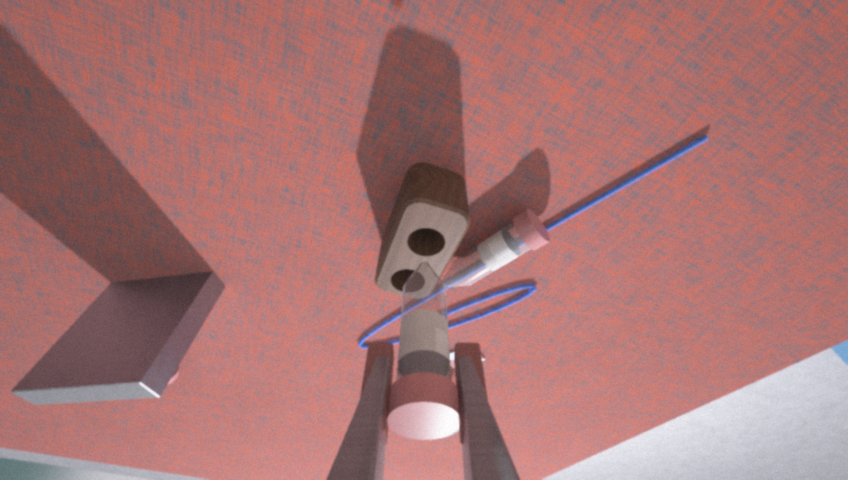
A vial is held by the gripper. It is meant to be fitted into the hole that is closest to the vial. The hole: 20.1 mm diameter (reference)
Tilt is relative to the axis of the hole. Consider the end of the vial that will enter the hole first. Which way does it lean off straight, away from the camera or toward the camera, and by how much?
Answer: Away from the camera, 5°
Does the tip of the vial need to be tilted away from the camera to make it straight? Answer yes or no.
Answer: no
